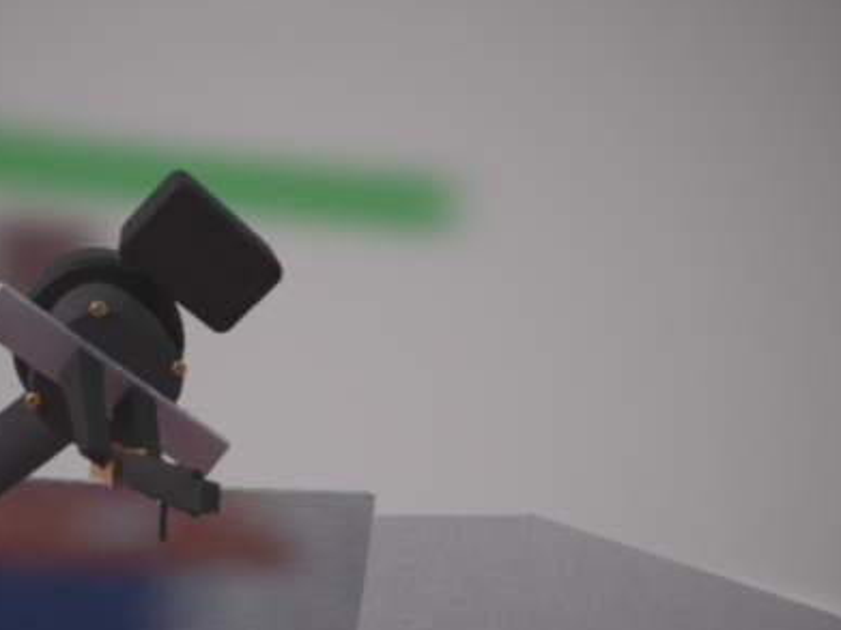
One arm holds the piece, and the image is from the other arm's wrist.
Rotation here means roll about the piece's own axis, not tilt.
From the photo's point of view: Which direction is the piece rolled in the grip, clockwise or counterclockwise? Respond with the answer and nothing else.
counterclockwise
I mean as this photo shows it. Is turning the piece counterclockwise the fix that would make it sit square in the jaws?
no
